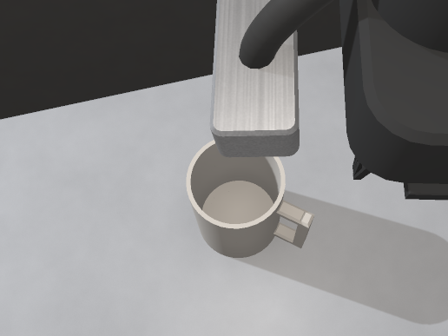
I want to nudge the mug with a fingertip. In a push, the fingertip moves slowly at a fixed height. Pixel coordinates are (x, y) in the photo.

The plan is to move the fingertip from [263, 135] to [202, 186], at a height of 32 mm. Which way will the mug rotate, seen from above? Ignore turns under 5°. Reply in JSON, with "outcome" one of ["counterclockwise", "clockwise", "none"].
{"outcome": "counterclockwise"}
